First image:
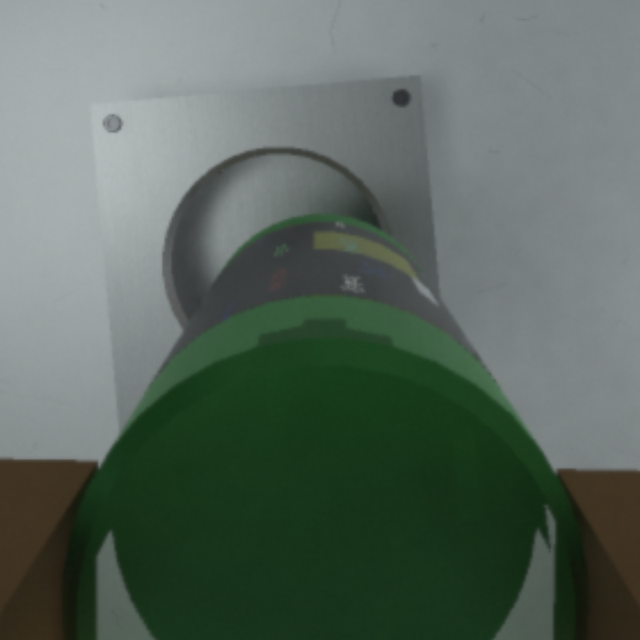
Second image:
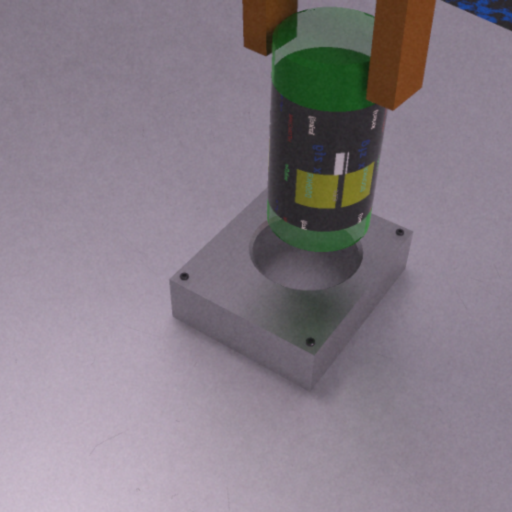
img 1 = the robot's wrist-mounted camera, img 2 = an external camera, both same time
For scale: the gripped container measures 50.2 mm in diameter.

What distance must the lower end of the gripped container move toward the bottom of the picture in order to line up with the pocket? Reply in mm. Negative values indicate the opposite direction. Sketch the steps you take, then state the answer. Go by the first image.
Leading end at [321, 327], pocket at [279, 263]
Gap along the axis ≈ 32.5 mm
Pushed straight in, it lands at [320, 293]
Its miss has a component of 30.5 px toward the bottom of the picture
Scale that way ≈ 3.86 px/mm
Offset = 30.5 / 3.86 = 7.9 mm
Answer: -7.9
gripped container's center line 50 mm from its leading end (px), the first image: [322, 415]
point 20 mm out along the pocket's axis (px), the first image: [274, 279]
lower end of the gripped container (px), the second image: [318, 219]
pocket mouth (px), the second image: [305, 248]
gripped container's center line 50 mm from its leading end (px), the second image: [326, 134]
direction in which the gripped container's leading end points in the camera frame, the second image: [-0.02, 0.71, 0.71]
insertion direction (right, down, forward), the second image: [-0.02, 0.71, 0.71]
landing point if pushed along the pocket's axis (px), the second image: [313, 266]
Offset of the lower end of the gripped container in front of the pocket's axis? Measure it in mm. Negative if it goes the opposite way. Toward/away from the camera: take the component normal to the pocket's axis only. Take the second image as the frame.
12.5
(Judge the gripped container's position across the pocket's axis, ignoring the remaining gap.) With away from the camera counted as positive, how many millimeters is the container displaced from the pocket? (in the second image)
-12.5 mm
